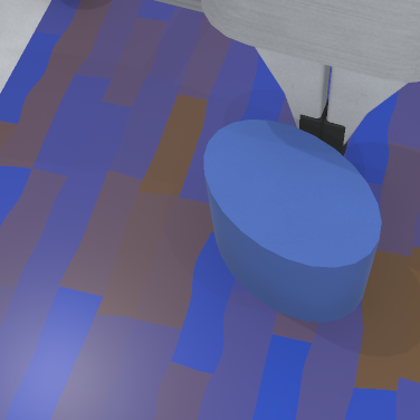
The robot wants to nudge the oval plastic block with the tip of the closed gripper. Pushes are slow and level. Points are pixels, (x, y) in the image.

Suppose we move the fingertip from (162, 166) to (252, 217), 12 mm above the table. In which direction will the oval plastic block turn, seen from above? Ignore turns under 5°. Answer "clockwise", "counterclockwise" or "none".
none
